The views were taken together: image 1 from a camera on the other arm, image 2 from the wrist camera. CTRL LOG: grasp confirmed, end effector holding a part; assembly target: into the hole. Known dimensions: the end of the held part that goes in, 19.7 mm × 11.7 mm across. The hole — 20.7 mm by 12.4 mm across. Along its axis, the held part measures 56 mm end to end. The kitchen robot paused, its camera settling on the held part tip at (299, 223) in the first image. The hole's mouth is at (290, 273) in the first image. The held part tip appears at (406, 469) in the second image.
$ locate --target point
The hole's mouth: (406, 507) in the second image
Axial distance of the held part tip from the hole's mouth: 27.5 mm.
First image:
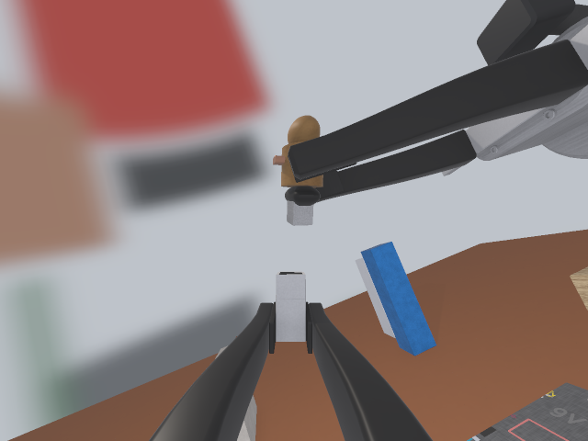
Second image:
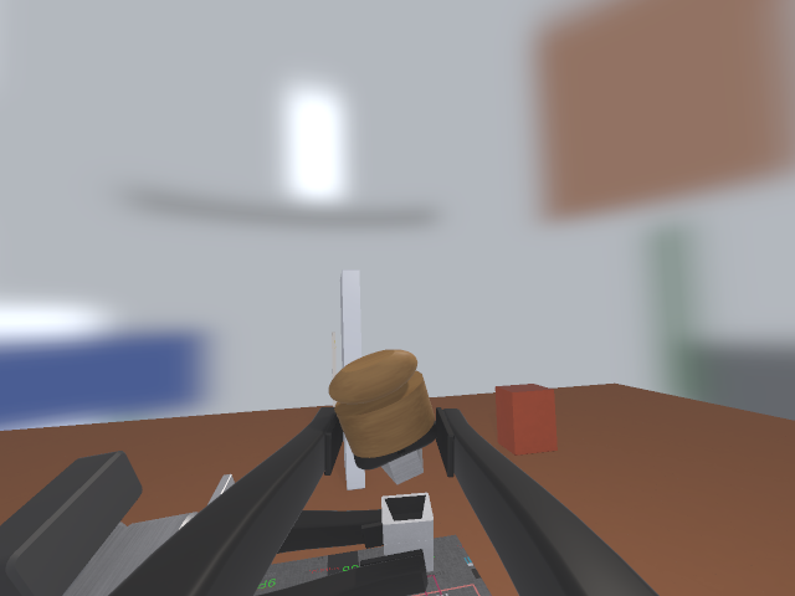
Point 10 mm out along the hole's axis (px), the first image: (290, 254)
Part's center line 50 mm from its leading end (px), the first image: (303, 132)
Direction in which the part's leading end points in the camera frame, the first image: [-0.03, 0.99, 0.12]
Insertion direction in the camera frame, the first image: [0.00, 0.99, -0.12]
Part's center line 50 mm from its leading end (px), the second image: (372, 372)
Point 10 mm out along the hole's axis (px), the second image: (405, 491)
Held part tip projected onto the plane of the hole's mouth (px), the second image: (407, 517)
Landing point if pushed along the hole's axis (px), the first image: (299, 273)
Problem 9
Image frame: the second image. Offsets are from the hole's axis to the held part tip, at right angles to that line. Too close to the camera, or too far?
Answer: Too close.
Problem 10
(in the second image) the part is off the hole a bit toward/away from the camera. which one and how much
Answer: toward, 5 mm
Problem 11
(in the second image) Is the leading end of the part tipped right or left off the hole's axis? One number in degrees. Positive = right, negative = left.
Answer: 14
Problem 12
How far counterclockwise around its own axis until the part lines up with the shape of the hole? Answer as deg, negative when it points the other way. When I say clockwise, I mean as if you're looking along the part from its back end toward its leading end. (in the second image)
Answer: -11
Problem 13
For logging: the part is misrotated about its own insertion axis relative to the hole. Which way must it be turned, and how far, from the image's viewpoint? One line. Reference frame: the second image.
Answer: clockwise 11 degrees
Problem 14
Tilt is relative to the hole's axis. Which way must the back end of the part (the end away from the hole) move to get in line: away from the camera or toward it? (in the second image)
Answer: Away from the camera
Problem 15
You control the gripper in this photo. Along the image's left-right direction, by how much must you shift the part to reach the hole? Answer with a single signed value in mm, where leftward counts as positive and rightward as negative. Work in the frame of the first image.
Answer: +5 mm
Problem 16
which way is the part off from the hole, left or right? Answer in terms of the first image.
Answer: right
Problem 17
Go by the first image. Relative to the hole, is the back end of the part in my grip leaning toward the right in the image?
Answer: Yes
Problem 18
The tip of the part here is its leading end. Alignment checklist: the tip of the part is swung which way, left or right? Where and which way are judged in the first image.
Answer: left
